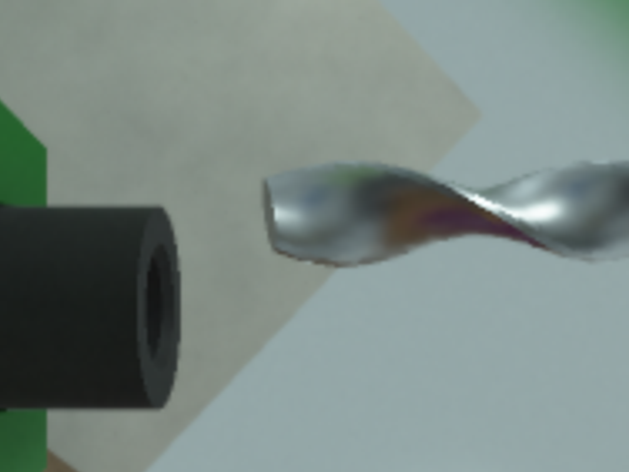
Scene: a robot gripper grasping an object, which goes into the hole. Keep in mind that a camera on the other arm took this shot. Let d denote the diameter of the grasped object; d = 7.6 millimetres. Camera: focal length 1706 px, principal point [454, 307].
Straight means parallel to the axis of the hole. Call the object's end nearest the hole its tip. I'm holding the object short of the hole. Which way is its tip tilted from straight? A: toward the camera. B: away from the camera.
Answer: A

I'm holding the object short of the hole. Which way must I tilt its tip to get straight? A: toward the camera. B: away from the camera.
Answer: B

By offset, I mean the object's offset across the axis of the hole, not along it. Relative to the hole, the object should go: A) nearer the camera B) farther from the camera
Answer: B

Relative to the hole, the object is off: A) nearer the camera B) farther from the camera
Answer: A

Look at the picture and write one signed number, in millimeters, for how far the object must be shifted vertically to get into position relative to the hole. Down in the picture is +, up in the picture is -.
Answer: +7 mm

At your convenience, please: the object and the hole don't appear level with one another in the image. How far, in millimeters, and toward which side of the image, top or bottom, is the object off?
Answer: Toward the top, 7 mm
